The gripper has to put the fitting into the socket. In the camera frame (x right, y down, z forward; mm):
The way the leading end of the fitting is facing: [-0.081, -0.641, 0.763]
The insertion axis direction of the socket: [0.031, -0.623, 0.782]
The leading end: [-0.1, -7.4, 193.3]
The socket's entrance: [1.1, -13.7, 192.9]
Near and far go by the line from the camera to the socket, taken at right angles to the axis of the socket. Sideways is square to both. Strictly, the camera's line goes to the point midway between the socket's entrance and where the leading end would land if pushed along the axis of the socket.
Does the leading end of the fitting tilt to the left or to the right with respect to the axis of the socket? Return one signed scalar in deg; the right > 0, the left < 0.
-6
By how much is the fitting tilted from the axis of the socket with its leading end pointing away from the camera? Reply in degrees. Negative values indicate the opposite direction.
-1
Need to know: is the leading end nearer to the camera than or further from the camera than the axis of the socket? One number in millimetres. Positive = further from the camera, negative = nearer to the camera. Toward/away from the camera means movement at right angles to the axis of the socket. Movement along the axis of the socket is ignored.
5.2
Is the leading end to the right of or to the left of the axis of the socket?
Left
